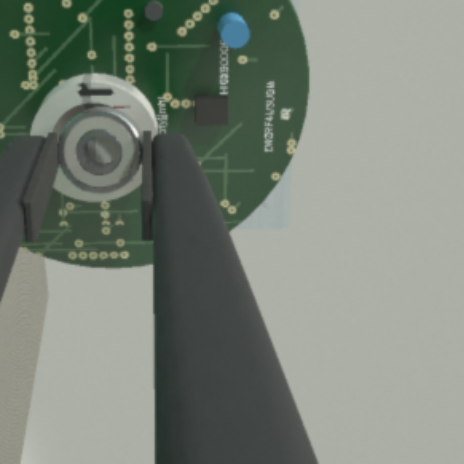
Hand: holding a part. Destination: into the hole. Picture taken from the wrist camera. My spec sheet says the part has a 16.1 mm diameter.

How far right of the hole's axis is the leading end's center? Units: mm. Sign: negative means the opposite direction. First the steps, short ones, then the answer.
Leading end at (103, 147), hole at (94, 143)
Gap along the axis ≈ 2.1 mm
Pushed straight in, it lands at (104, 143)
Its miss has a component of 9.8 px right
Scale that way ≈ 5.08 px/mm
Offset = 9.8 / 5.08 = 1.9 mm
Answer: 1.9

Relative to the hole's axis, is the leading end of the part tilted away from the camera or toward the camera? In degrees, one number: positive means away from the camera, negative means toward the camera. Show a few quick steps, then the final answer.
Leading end at (103, 147)
10 mm back along its center line: (93, 156)
If it were straight, that would be at (99, 169)
The difference has a component of 10.1 px toward the camera
At about 5.12 px/mm, that's 10.1 / 5.12 = 2.0 mm
Its rear end leans asin(2.0 / 10) = 12° that way, so its leading end points away from the camera
Answer: 12

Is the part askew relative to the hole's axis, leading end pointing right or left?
right
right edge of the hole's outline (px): (136, 151)
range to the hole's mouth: 13.7 cm
